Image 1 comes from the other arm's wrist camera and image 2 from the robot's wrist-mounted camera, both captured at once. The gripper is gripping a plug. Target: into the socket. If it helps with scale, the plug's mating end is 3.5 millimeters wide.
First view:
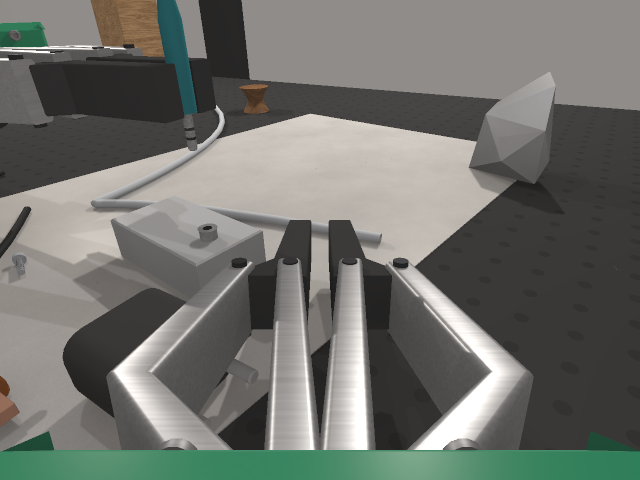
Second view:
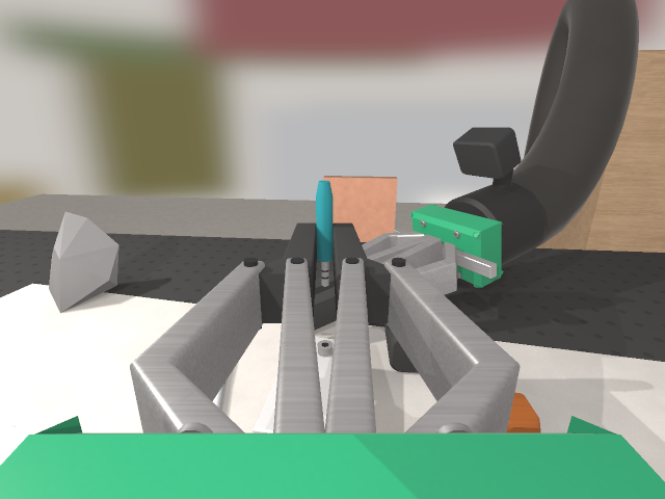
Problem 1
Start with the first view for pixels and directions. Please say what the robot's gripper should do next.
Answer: It's lined up and straight, so guide it straight in.
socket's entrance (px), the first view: [207, 228]
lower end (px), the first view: [193, 150]
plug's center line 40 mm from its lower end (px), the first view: [172, 32]
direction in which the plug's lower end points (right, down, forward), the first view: [0.02, 0.87, 0.48]
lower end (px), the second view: [325, 285]
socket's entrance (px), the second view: [325, 344]
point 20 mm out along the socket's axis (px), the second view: [325, 310]
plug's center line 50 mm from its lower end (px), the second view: [324, 183]
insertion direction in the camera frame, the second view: [0.00, 0.95, 0.33]
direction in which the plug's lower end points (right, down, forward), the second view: [0.01, 0.94, 0.33]
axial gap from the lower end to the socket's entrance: 34 mm
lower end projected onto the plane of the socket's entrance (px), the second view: [325, 344]
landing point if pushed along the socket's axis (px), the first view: [207, 228]
